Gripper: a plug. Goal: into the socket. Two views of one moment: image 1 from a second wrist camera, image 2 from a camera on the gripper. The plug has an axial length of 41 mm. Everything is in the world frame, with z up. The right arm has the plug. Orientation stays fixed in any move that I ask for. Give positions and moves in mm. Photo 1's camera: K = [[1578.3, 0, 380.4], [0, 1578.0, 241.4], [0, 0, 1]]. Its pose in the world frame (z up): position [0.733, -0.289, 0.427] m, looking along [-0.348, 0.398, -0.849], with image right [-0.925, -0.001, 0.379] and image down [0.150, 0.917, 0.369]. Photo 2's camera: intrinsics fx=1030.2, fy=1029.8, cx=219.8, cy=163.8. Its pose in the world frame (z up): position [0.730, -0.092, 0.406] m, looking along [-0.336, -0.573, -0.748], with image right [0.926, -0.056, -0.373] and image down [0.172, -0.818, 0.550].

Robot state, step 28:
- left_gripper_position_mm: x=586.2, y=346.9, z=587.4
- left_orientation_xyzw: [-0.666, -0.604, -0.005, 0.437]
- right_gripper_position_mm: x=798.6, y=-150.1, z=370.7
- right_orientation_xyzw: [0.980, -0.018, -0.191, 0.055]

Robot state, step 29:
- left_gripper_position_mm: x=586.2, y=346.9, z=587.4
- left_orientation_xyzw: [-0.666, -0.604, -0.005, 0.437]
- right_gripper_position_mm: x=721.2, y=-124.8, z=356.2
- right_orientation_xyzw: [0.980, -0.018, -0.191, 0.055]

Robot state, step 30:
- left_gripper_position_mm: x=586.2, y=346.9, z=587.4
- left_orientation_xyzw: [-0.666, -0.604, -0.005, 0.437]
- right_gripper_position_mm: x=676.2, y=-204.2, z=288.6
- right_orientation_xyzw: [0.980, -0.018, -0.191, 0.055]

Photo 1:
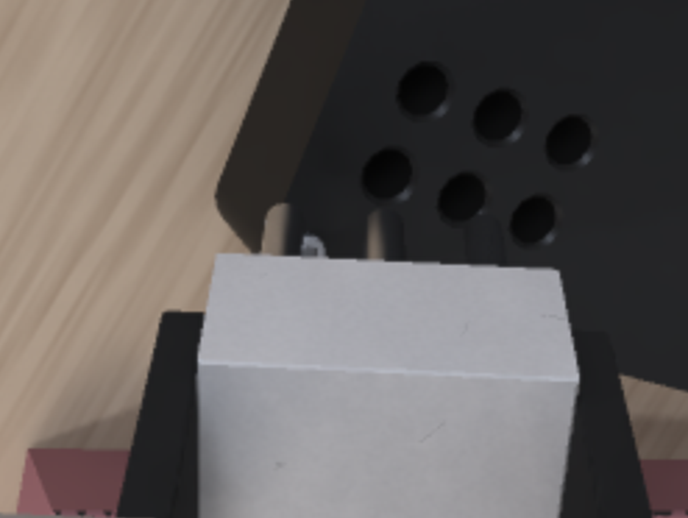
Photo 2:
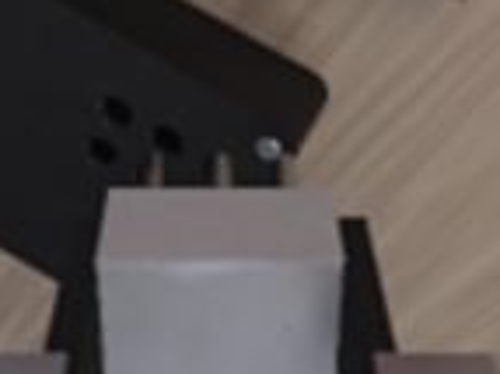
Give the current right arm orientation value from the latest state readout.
[0.980, -0.018, -0.191, 0.055]

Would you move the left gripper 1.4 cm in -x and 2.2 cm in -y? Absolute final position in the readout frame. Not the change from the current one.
x=572.2, y=324.9, z=587.4
